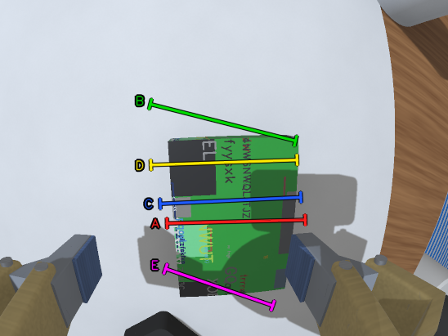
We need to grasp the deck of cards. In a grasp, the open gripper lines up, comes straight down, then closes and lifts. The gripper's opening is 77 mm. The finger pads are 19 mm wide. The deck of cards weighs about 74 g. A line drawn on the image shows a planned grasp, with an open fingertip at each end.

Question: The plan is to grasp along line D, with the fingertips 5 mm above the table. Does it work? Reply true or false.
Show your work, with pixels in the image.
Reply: Open fingertips: (150, 165) and (297, 159)
Way in: clear.
The fingers overlap it by 12 mm from their tips.
Width at the pads: 61 mm
Once gripped, the pads press on it head-on.
Weight: about 74 g
Center of mass: (233, 220), 31 mm horizontally from the middle of where it's gripped
The pads can hold that.
Answer: true
